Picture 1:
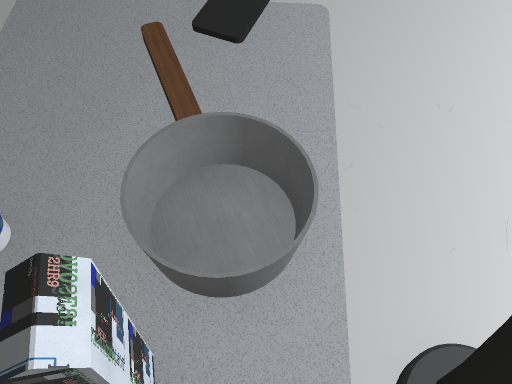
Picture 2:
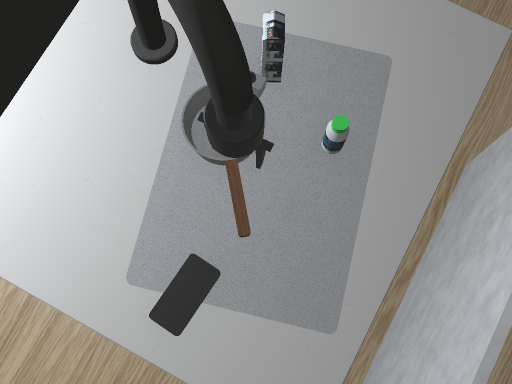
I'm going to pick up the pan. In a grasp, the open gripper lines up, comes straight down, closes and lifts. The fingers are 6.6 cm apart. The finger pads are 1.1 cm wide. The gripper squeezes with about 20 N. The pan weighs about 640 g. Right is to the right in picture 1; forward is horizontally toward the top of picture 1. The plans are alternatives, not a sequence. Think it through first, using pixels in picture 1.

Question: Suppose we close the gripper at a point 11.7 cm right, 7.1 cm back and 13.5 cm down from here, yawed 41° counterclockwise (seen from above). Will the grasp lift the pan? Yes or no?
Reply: Open fingertips: (268, 162) and (339, 132)
Their height above the table: 6.9 cm
Way in: clear.
Between the pads: nothing. They close 0.7 cm short of it.
Answer: No

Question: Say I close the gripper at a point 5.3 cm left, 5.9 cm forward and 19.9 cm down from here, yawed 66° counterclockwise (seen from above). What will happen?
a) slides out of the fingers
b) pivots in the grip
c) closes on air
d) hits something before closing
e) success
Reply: Open fingertips: (107, 104) and (153, 69)
Their height above the table: 0.5 cm
Way in: a finger hits the pan at (151, 28).
Answer: d
